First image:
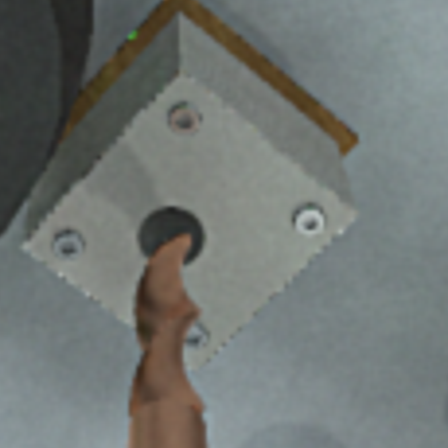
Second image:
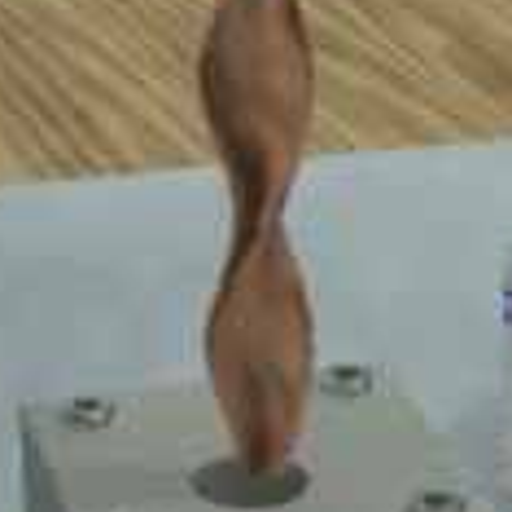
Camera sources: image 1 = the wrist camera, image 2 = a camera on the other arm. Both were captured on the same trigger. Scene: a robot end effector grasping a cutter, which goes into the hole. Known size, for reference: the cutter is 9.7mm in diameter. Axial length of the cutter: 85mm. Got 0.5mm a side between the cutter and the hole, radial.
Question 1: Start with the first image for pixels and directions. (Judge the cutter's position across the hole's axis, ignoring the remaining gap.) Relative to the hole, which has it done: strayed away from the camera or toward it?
away
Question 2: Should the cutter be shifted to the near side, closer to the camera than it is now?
Yes
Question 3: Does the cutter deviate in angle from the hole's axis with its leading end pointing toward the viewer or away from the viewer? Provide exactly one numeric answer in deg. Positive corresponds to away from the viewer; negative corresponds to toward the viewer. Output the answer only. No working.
0
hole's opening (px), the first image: (171,237)
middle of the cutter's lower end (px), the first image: (167,255)
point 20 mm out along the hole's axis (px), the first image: (171,300)
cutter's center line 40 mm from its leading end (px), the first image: (167,398)
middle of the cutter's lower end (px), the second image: (260,455)
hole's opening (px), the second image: (250,481)
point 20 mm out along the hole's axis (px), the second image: (247,271)
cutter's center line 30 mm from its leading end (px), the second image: (256,131)
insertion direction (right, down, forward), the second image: [0.01, 0.93, 0.36]
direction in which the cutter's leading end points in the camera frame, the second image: [0.01, 0.93, 0.36]
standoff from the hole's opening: 3.2 mm
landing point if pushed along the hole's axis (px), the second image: (260,487)
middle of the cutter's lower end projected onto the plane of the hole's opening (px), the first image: (167,246)
